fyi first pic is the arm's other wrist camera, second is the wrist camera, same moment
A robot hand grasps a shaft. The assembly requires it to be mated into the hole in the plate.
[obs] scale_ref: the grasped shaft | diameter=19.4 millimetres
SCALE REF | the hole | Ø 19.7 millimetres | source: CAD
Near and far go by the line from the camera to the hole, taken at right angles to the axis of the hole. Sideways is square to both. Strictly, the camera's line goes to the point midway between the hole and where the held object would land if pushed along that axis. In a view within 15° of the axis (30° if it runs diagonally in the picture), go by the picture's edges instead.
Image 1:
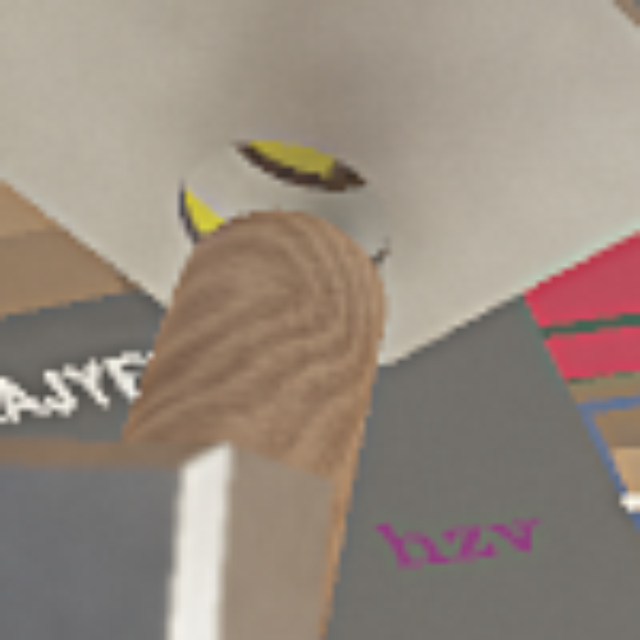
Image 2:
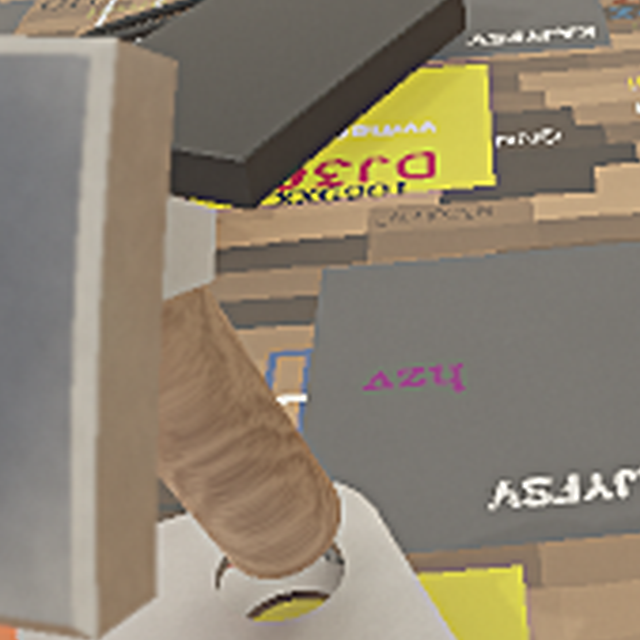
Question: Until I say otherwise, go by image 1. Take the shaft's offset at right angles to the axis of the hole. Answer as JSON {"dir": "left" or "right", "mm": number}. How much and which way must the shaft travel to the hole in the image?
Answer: {"dir": "left", "mm": 1.9}
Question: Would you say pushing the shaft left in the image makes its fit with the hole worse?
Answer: No
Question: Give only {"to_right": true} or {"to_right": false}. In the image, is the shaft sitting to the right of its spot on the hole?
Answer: {"to_right": true}
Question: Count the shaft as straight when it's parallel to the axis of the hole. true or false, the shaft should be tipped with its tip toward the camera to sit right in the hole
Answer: true
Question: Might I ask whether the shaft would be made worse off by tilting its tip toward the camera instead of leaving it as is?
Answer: No
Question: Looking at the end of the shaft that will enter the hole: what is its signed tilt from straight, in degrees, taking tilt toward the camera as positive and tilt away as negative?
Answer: -18.4°
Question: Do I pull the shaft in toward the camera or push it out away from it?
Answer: Pull it in toward the camera, 4.4 mm.
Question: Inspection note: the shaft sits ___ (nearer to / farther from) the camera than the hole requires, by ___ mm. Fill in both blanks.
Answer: Farther from, 4.4 mm
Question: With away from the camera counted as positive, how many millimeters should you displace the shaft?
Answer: -4.4 mm
